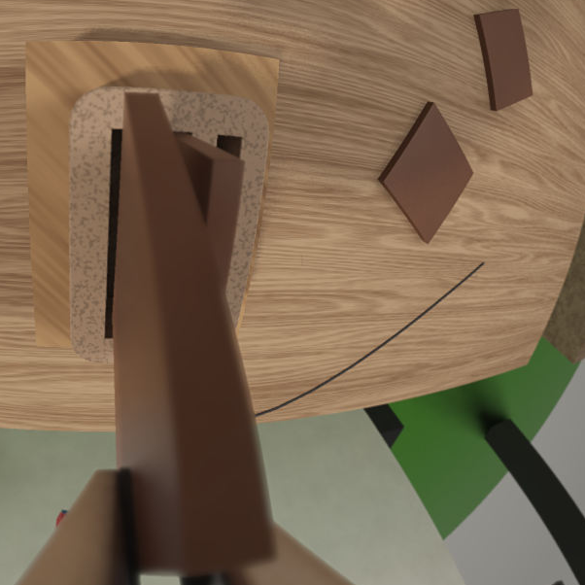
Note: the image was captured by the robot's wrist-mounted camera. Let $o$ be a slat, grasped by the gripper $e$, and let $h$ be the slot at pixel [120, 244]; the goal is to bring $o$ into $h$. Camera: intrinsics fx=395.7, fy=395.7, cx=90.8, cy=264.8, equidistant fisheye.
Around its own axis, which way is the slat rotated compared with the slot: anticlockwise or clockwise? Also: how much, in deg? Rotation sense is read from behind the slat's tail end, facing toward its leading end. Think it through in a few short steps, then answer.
Across its leading end, its midline runs from (117, 229) to (144, 229)
Matched to the slot, that would run from (117, 228) to (144, 229)
So it's rolled about 1° anticlockwise
So: anticlockwise, 1°
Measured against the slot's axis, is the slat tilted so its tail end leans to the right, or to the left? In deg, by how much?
left, 5°
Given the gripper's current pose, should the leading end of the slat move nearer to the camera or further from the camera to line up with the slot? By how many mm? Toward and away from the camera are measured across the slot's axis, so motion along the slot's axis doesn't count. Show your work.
Leading end at (130, 229), slot at (120, 244)
Gap along the axis ≈ 22.7 mm
Pushed straight in, it lands at (123, 202)
Its miss has a component of 40.3 px nearer to the camera
Scale that way ≈ 3.2 px/mm
Offset = 40.3 / 3.2 = 12.6 mm
So: further, 12.6 mm
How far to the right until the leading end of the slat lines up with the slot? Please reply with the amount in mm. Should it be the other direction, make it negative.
-3.5
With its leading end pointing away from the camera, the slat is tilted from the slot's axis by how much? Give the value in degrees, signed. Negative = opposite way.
-20
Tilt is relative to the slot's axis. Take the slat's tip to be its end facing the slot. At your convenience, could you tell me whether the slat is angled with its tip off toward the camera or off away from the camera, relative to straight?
Toward
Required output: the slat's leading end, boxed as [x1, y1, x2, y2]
[112, 91, 158, 316]
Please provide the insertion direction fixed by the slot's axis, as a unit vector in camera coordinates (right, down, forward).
[0.00, -0.42, 0.91]
